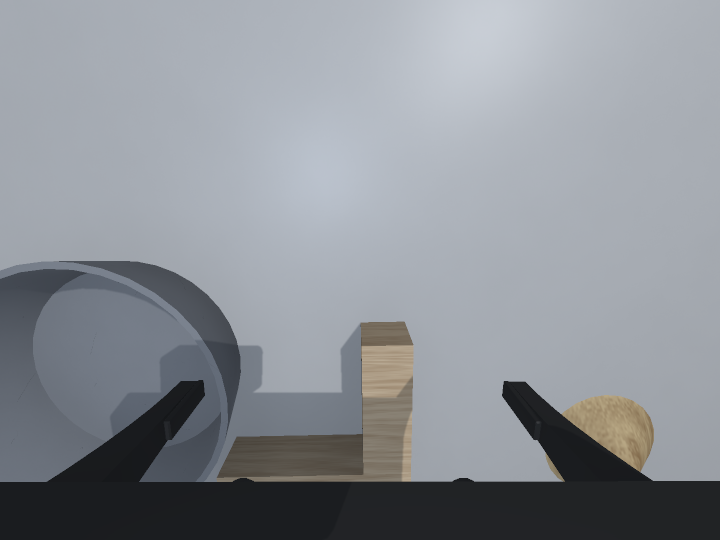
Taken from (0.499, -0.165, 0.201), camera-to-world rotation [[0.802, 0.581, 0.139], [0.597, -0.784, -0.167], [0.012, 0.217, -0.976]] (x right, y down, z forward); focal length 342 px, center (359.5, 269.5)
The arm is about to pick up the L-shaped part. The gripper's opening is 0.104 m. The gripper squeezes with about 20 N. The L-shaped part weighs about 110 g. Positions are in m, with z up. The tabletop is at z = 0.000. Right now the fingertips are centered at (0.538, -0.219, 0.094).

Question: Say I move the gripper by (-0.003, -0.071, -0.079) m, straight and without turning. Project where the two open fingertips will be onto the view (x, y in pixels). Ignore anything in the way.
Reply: (196, 397) and (367, 398)

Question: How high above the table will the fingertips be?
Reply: 0.015 m

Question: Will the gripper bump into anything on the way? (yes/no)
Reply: yes

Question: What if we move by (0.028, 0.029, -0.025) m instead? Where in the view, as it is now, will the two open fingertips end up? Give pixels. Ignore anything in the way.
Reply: (324, 339) and (572, 340)

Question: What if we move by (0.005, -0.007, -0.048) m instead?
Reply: (249, 349) and (460, 349)
